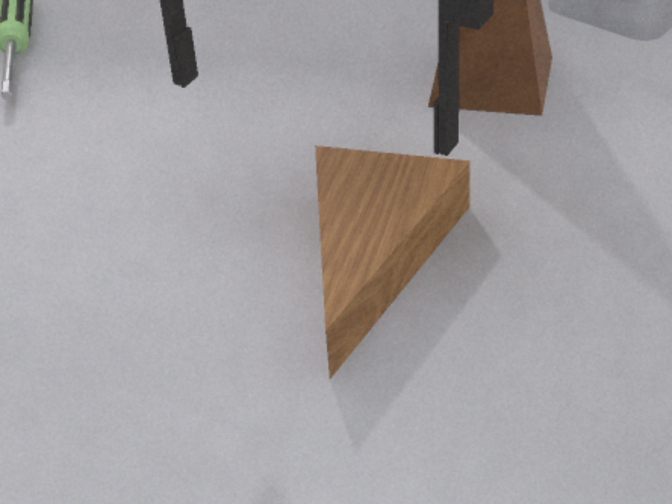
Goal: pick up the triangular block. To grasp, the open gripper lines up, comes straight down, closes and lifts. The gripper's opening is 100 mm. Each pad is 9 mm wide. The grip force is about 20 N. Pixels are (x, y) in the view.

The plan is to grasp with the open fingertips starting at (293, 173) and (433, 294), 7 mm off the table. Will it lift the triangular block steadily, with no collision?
Yes.
